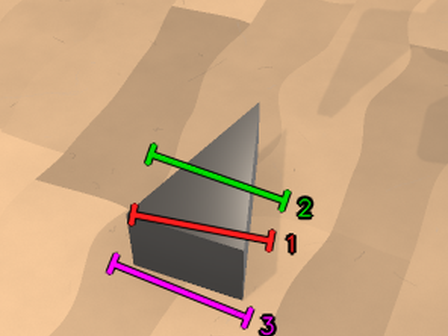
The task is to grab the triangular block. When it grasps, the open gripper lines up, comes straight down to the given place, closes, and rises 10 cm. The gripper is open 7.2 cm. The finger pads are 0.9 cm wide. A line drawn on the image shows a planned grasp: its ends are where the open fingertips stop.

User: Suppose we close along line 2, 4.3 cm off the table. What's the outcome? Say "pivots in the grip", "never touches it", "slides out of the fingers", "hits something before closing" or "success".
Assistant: never touches it
